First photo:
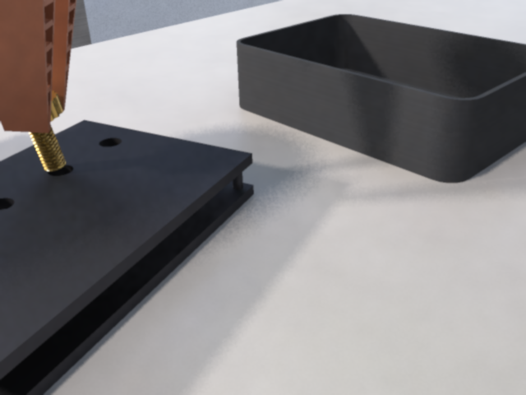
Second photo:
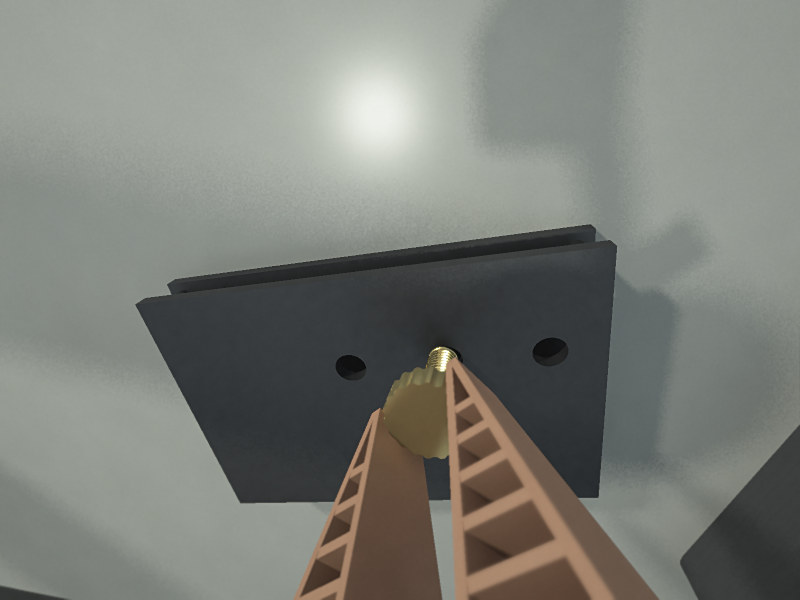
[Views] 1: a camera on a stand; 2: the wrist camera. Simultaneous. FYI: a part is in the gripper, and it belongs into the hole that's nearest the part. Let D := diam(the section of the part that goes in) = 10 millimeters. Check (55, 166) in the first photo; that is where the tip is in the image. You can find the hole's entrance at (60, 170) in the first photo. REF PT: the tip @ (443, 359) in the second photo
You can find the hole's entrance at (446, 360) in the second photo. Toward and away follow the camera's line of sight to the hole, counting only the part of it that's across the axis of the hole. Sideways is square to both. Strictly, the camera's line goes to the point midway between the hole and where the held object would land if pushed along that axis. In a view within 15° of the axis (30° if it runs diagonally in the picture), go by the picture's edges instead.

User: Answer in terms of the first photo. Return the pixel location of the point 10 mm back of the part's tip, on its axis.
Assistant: (47, 146)
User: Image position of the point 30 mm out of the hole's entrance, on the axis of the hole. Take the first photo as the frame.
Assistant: (46, 107)
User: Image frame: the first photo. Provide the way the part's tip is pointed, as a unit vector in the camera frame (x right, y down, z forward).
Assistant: [0.16, 0.83, 0.54]
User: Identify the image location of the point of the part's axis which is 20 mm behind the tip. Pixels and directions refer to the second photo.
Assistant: (434, 395)
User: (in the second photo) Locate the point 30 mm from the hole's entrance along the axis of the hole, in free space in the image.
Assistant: (445, 426)
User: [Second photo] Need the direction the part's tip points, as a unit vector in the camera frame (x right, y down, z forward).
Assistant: [0.23, -0.37, 0.90]
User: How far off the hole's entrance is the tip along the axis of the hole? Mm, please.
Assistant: 2 mm
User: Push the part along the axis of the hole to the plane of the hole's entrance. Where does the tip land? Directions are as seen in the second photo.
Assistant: (443, 355)
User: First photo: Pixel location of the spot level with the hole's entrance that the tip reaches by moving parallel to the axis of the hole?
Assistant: (56, 170)
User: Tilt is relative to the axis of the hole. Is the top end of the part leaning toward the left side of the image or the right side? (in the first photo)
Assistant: Left side
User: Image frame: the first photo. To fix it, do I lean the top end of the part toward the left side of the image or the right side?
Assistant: Right side
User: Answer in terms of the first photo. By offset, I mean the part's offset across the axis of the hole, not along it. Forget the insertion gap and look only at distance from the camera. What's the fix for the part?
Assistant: Move it toward the camera.
